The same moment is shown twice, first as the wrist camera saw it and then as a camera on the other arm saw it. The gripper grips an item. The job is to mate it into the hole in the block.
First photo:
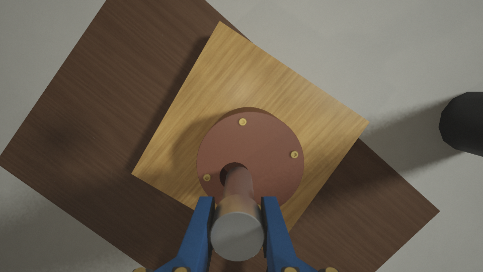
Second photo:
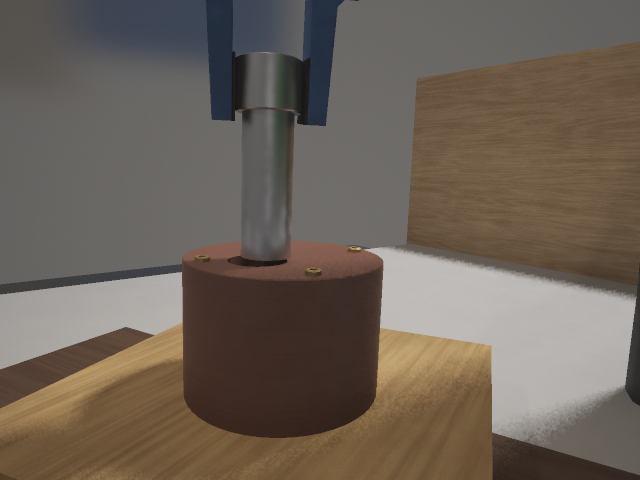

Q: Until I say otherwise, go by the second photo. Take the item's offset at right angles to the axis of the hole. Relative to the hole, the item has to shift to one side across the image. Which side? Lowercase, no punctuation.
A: left
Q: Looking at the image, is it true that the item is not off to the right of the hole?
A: No
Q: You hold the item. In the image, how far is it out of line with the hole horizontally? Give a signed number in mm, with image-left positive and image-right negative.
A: -4 mm
